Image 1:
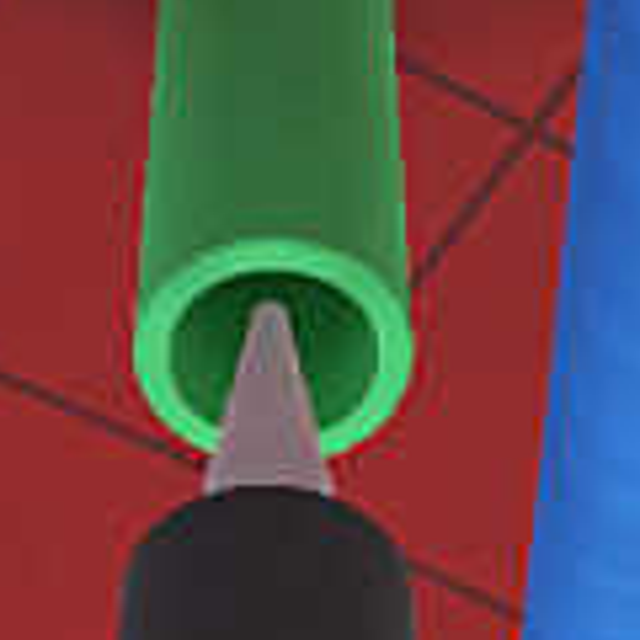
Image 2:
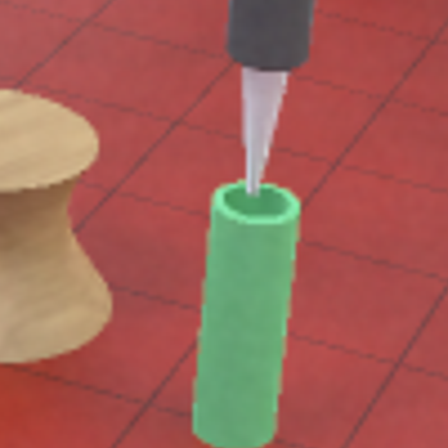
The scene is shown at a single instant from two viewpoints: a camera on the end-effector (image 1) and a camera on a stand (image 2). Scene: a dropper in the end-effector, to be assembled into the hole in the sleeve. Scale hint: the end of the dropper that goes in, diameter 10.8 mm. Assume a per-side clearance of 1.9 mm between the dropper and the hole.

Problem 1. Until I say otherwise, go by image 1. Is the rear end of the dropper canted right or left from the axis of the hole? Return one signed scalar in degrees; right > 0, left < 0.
0

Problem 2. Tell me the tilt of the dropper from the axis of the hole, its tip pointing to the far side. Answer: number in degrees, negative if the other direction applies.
0

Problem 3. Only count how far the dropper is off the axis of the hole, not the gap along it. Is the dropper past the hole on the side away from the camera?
No

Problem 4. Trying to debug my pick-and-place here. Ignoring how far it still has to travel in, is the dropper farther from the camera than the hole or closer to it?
Closer
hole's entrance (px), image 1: (273, 357)
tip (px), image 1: (269, 314)
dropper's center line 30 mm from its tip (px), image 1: (267, 578)
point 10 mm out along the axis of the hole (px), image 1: (272, 438)
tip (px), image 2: (252, 193)
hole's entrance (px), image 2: (256, 201)
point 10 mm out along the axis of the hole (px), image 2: (261, 158)
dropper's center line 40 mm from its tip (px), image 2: (270, 15)
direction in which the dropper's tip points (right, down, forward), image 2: [-0.11, 0.74, 0.66]
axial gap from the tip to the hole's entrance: 0.1 mm
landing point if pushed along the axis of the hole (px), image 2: (252, 193)
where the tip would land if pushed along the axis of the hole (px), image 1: (269, 313)

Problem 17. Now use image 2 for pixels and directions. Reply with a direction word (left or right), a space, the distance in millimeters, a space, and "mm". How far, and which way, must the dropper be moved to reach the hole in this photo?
right 1.1 mm
